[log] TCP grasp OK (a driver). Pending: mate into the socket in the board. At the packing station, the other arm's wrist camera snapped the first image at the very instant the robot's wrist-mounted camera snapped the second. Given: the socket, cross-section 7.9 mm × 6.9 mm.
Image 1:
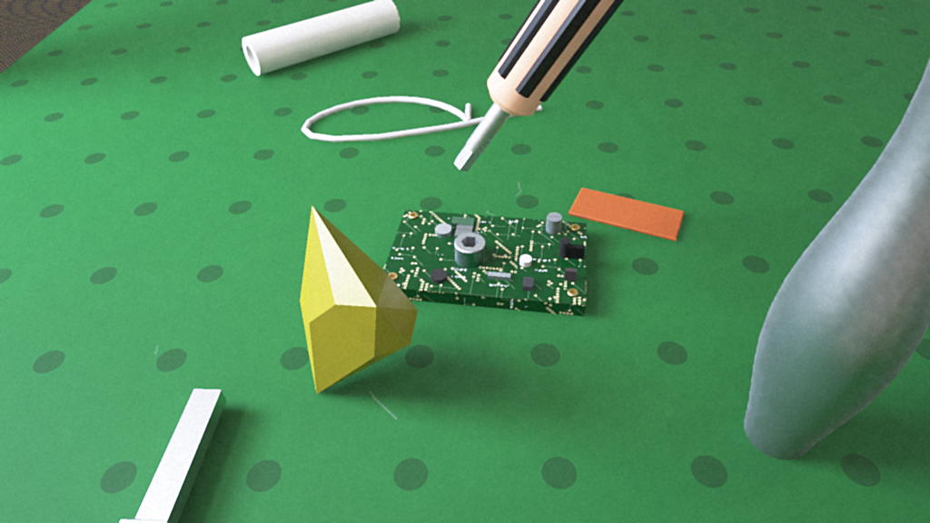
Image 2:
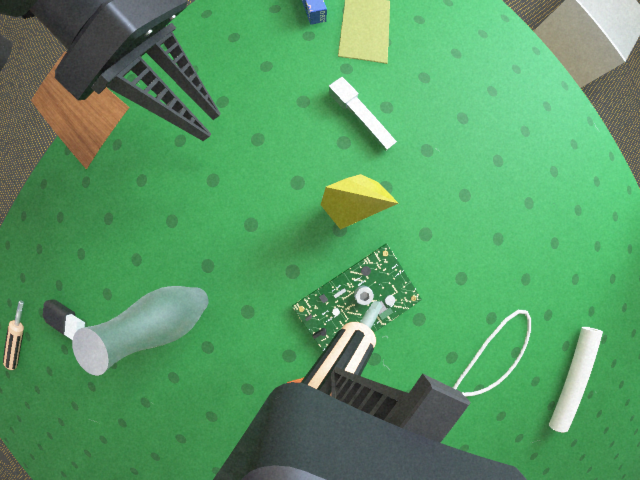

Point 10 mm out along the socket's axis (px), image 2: [366, 298]
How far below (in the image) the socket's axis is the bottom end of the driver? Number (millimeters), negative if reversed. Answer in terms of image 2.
-1
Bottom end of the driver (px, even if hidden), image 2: [376, 305]
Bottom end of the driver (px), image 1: [461, 166]
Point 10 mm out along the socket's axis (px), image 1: [469, 224]
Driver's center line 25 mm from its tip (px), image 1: [495, 118]
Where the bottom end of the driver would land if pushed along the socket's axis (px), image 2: [367, 294]
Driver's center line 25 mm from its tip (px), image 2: [364, 326]
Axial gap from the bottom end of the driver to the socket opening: 39 mm
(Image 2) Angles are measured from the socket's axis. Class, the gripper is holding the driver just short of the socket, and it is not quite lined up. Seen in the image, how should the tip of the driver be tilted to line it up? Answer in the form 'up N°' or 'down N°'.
down 18°
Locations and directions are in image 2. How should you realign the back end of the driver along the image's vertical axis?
Tilt it up
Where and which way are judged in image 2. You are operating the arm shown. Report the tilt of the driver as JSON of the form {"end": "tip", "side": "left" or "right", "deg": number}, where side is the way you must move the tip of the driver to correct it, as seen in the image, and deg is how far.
{"end": "tip", "side": "left", "deg": 25}
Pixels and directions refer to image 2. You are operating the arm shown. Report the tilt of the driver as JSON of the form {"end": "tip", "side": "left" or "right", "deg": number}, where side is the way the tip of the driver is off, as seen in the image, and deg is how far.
{"end": "tip", "side": "right", "deg": 25}
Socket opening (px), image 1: [469, 241]
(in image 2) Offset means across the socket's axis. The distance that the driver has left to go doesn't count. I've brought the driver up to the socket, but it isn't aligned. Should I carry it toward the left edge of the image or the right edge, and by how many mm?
The left edge, 2 mm
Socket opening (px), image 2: [364, 296]
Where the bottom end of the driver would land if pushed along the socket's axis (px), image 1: [464, 241]
